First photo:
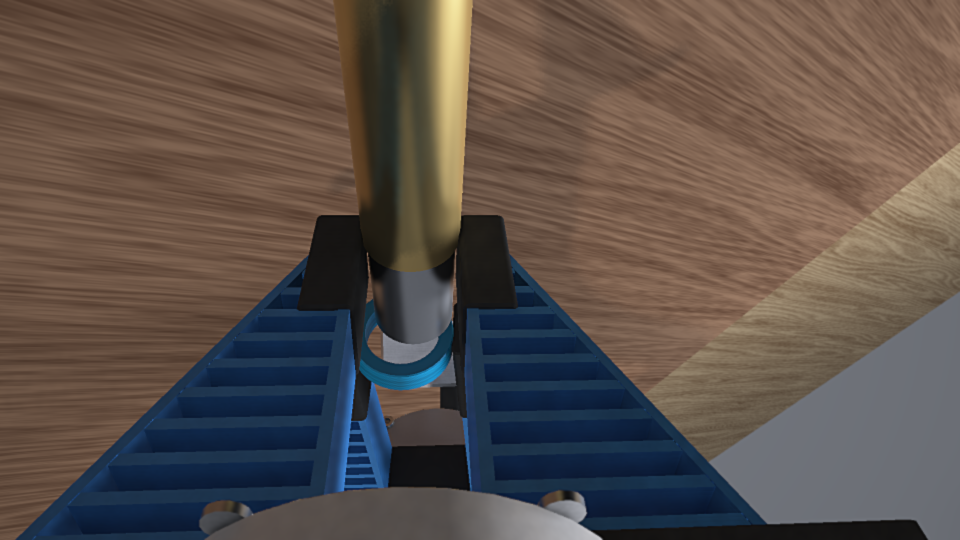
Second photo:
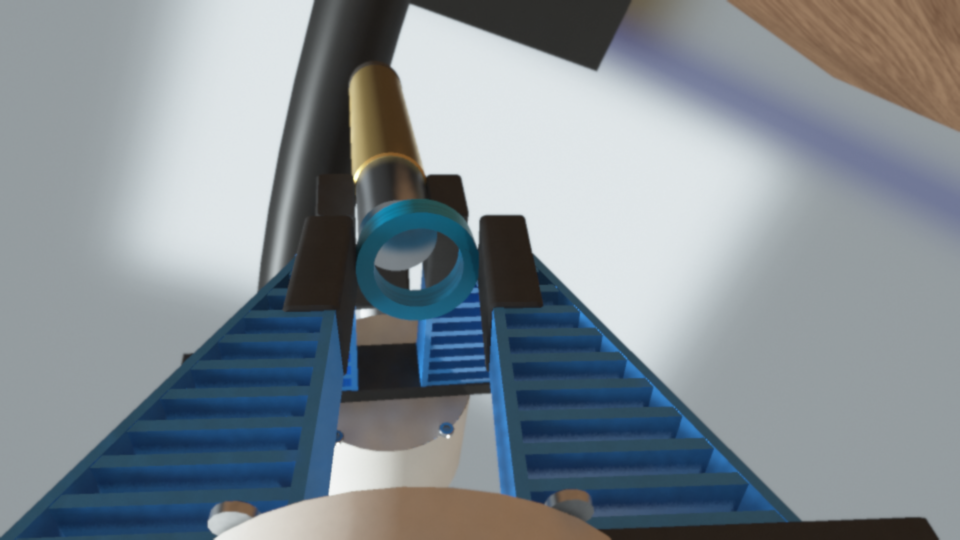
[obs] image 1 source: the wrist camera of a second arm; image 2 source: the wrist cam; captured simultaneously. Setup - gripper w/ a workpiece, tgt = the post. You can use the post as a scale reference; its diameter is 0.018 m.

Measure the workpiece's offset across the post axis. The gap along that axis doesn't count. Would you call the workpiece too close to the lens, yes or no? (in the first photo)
No

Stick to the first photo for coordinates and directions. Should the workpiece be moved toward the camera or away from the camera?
toward the camera

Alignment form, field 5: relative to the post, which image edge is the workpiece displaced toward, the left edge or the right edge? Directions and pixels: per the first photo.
Left edge

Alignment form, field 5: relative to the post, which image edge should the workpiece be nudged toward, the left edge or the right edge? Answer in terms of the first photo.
Right edge

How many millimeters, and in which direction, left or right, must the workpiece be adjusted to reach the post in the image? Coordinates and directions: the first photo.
2.9 mm, right
